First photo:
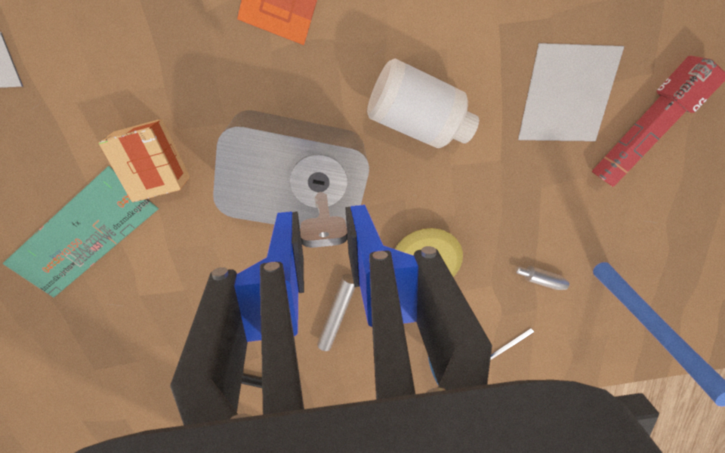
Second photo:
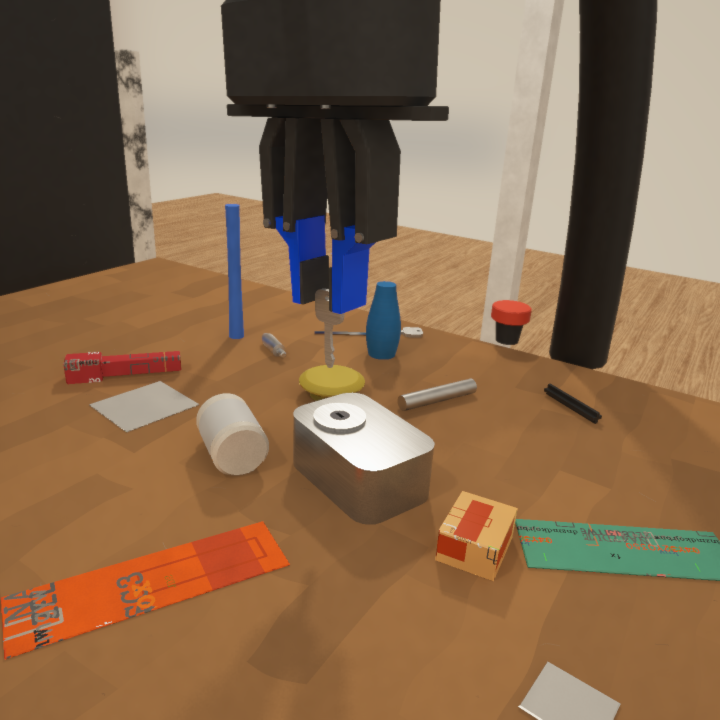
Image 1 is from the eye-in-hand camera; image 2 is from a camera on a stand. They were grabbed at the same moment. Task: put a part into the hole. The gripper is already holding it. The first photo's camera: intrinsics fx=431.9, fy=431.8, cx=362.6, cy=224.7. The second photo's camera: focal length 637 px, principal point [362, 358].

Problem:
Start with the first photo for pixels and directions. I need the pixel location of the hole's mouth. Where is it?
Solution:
[318, 182]

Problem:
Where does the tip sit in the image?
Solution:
[320, 194]

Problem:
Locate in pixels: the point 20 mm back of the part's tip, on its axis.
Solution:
[322, 213]

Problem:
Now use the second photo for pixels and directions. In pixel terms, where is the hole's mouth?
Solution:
[339, 415]

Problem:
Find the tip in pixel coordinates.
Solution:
[330, 367]

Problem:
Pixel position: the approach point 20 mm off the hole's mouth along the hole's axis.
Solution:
[341, 385]

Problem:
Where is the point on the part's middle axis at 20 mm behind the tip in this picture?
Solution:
[329, 333]

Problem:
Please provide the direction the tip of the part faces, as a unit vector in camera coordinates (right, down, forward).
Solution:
[-0.01, 0.93, 0.37]

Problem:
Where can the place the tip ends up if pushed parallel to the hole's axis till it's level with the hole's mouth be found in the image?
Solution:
[328, 418]

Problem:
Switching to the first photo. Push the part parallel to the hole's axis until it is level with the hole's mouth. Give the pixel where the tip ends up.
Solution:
[321, 168]

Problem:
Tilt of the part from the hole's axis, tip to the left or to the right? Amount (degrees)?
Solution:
3° left

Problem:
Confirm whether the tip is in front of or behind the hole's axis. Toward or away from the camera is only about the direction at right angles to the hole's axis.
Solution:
In front

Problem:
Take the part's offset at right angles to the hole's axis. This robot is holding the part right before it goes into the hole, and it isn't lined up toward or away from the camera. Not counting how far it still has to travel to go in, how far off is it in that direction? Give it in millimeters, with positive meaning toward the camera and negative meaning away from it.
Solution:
+8.1 mm

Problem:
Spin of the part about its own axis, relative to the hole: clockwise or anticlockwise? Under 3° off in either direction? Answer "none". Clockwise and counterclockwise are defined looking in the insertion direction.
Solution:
Anticlockwise

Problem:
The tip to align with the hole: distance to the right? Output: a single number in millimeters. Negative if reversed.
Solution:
-1.0

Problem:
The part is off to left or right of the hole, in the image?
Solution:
Right

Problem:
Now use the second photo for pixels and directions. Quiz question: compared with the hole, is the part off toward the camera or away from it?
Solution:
Toward it

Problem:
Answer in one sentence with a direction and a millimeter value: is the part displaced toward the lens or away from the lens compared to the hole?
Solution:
It is displaced 4.8 mm toward the lens.
